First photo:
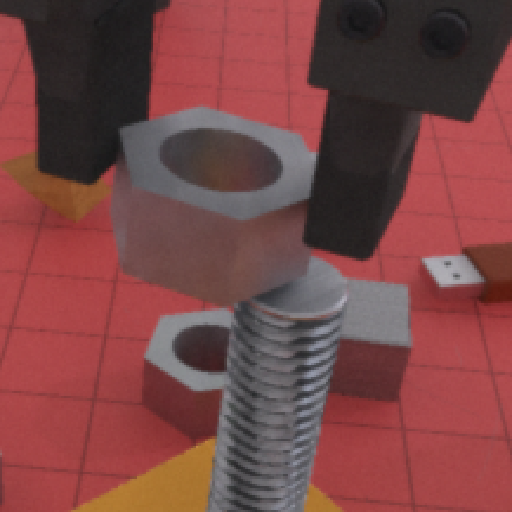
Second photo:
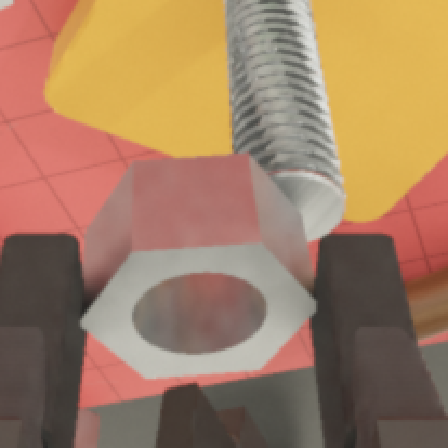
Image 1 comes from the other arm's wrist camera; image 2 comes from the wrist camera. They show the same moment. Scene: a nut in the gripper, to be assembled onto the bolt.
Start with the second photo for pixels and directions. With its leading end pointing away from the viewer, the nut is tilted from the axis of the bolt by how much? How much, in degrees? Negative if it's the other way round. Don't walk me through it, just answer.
1
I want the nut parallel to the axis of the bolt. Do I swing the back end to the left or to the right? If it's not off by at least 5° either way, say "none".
none
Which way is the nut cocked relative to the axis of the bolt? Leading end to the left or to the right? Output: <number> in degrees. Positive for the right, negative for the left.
-4
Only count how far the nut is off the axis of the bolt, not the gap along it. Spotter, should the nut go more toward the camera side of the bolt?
No
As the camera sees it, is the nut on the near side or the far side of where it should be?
the near side
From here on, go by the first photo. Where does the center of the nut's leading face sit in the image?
(205, 245)
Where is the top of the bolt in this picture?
(293, 281)
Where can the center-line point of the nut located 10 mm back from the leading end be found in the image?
(216, 182)
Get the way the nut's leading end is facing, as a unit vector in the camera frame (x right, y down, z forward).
[-0.11, 0.75, 0.66]
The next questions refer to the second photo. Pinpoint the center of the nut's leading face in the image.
(194, 220)
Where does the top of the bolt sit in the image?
(290, 211)
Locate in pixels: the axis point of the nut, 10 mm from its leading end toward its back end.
(198, 288)
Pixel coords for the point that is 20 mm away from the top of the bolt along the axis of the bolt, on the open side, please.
(306, 356)
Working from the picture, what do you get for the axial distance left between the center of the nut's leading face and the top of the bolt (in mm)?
1.7
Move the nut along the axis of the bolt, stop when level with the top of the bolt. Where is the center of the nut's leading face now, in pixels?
(194, 210)
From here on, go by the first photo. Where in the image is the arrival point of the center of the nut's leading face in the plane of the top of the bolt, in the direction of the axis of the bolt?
(204, 254)
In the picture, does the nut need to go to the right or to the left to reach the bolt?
It needs to go to the right.
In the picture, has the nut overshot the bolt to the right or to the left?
It has overshot to the left.
